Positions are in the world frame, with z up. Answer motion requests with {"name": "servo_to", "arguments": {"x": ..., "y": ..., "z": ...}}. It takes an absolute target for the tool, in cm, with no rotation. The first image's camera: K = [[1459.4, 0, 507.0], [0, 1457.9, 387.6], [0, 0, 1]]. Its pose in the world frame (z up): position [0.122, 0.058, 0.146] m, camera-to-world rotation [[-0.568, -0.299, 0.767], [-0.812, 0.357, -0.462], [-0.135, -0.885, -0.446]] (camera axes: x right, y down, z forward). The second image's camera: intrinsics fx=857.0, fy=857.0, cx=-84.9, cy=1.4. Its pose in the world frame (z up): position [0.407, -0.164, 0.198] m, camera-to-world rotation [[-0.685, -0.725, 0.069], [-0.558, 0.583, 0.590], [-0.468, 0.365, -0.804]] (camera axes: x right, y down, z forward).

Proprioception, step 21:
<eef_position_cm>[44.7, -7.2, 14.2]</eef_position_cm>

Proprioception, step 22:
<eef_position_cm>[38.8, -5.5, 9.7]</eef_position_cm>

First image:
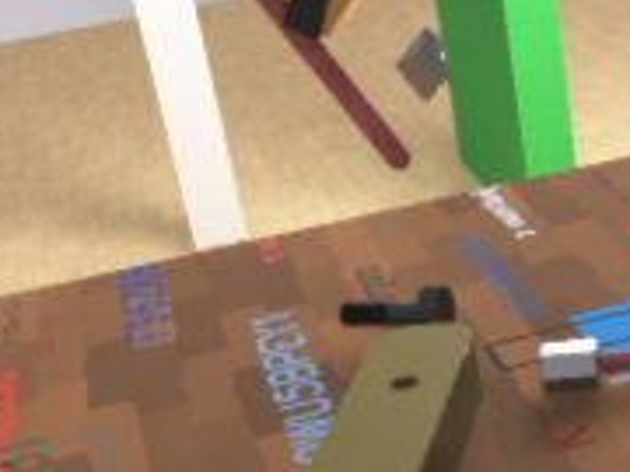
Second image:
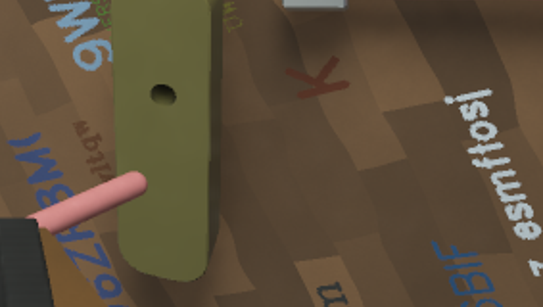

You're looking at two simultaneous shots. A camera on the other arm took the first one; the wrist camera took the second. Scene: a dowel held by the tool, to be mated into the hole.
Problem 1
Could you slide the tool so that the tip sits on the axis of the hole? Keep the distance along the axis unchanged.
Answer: {"name": "servo_to", "arguments": {"x": 38.9, "y": -4.6, "z": 9.7}}
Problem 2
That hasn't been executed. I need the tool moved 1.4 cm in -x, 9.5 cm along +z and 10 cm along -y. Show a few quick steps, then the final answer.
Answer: Now at [38.8, -5.5, 9.7]
Move by [-1.4, -10.0, 9.5]
x: 38.8 - 1.4 = 37.4
y: -5.5 - 10.0 = -15.5
z: 9.7 + 9.5 = 19.2
=> {"name": "servo_to", "arguments": {"x": 37.4, "y": -15.5, "z": 19.2}}
